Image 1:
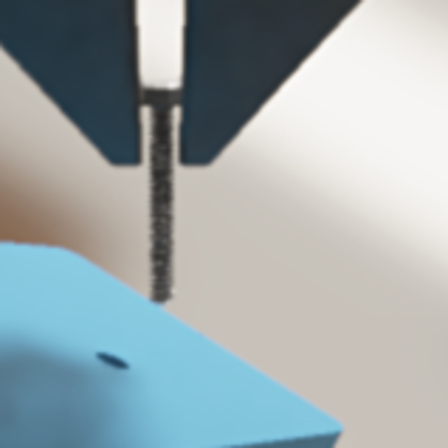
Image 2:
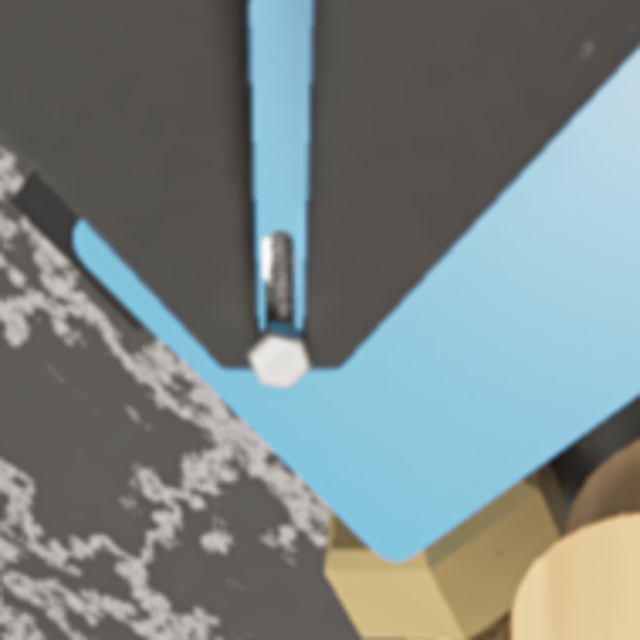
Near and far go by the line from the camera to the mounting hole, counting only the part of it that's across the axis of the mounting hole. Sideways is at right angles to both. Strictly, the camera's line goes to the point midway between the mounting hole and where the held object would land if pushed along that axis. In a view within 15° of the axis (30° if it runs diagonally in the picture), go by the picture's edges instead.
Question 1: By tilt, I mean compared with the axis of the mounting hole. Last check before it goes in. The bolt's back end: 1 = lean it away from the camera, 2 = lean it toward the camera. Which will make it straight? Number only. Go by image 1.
1
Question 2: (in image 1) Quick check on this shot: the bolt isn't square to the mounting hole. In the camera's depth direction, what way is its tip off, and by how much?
Away from the camera, 3°
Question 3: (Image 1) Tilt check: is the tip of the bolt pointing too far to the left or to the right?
right
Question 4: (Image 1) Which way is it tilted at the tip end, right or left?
right
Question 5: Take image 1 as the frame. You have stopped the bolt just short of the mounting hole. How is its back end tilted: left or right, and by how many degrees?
Left, 21°
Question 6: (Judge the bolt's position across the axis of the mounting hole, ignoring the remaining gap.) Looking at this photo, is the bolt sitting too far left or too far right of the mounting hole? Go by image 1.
It's sitting too far right.
